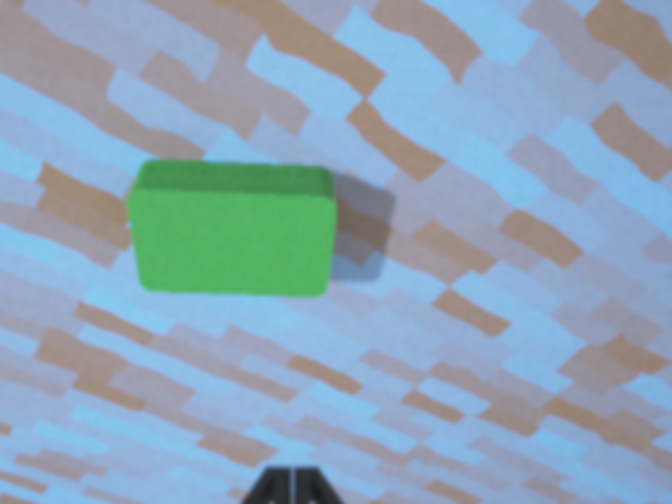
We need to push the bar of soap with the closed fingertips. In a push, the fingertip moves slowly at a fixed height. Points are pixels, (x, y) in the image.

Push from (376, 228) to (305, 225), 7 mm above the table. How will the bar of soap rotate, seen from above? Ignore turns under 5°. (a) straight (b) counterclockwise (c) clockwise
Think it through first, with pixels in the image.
In the image, it goes mostly left.
The center of mass is at (235, 230). Projected to the push's height, it's at (236, 223).
The push's line passes through the center of mass.
Pushing left, through the center of mass, slides it with almost no turn.
Answer: a
